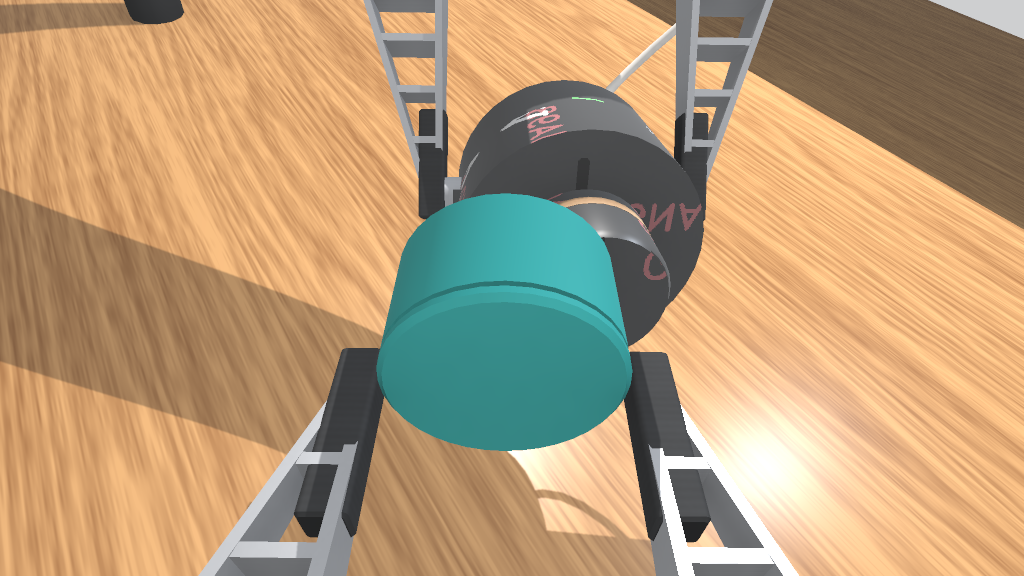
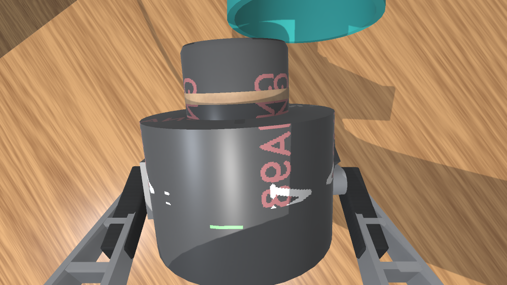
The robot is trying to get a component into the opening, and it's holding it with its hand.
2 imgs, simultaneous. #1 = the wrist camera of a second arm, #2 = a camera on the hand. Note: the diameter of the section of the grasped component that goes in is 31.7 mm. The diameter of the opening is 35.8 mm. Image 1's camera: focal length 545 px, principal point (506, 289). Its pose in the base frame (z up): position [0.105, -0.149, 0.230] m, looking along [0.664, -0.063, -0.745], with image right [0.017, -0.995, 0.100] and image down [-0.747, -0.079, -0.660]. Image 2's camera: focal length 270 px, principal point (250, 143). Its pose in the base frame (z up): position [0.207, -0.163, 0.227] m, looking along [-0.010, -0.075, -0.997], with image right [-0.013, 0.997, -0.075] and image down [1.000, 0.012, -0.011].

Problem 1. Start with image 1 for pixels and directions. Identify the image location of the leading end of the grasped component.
(595, 301)

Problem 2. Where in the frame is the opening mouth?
(505, 282)

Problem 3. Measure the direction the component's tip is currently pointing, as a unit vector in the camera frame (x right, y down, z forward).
[0.05, 0.57, -0.82]

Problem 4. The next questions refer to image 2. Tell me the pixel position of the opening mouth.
(302, 21)

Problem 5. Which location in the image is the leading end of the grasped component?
(234, 45)

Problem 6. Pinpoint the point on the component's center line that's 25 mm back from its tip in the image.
(239, 128)

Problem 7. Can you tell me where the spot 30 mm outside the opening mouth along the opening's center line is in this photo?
(299, 134)

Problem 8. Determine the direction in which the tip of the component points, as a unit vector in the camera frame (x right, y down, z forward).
[-0.05, -0.97, -0.23]

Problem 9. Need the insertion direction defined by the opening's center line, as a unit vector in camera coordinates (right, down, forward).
[0.01, -1.00, -0.07]

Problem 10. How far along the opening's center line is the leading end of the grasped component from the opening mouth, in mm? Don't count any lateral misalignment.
4.1 mm

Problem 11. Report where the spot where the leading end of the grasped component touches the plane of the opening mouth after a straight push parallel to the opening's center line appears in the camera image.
(234, 31)

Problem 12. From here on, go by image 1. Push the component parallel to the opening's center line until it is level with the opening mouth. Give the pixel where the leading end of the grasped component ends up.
(597, 316)

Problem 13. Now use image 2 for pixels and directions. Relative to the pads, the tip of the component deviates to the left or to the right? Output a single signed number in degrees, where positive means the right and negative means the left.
-3

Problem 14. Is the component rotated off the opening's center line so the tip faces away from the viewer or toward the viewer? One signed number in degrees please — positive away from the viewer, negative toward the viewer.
-9

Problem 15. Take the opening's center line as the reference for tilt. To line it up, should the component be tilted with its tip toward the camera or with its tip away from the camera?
Tilt it 9° with its tip away from the camera.

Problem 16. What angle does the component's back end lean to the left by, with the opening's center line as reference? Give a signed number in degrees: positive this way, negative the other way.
-3

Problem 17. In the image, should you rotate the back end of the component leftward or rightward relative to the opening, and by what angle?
Leftward, 3°

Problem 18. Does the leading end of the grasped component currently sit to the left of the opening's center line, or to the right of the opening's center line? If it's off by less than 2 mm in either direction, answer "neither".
left

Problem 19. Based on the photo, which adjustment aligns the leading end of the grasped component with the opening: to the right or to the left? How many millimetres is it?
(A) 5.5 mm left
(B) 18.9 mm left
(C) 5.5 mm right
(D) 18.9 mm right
D

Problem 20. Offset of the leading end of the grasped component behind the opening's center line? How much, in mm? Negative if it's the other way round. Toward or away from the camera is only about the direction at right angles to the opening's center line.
7.5

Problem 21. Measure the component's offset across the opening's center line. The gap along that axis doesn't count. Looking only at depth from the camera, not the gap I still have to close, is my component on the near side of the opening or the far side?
It's on the far side.

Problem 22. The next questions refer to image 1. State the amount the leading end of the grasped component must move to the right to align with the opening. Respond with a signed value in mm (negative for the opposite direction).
-17.1

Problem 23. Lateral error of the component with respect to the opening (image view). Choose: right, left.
Right
